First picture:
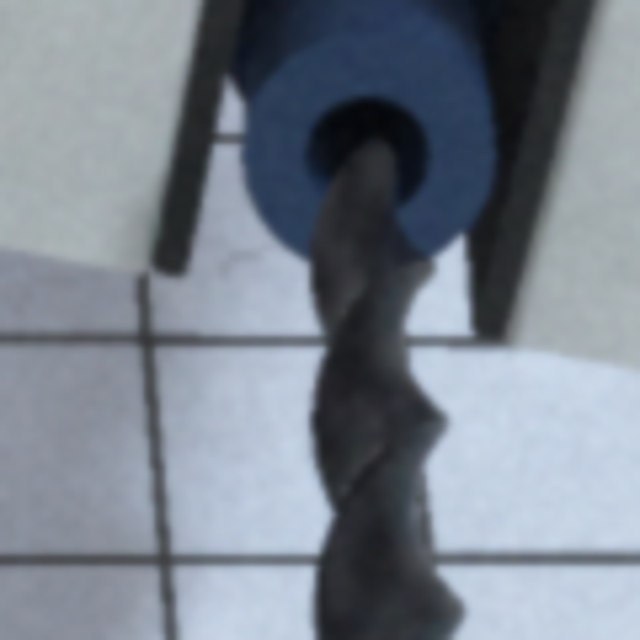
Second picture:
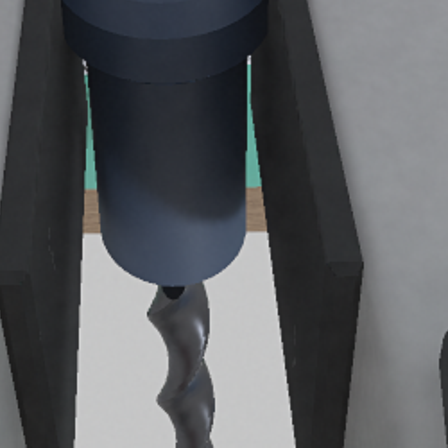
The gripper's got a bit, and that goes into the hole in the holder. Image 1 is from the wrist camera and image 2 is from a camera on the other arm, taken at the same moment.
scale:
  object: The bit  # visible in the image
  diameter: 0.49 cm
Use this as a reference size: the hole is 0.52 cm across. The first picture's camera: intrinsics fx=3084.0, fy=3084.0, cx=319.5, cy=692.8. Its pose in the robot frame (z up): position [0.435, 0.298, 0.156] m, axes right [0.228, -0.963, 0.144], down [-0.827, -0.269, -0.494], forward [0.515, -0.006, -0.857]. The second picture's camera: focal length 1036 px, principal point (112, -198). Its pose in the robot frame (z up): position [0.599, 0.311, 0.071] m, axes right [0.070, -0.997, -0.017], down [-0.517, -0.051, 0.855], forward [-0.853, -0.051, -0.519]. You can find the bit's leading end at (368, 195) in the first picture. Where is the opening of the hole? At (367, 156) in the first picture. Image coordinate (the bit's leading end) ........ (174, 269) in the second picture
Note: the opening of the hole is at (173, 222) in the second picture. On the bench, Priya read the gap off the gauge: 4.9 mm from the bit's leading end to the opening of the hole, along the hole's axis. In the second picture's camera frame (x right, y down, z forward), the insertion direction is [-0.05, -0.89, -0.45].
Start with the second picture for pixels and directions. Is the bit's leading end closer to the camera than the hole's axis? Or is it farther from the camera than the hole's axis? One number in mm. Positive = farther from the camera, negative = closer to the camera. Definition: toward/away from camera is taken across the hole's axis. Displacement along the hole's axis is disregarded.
0.0

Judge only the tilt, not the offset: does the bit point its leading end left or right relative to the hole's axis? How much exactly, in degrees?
Left, 1°

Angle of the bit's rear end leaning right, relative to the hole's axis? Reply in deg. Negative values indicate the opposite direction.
1

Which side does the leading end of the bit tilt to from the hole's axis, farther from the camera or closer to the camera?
Closer

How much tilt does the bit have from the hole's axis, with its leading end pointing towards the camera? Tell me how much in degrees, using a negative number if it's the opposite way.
5
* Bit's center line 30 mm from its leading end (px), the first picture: (388, 590)
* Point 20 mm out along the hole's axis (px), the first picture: (376, 334)
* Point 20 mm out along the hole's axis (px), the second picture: (179, 396)
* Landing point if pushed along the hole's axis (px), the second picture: (172, 222)
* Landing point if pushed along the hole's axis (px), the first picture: (366, 156)
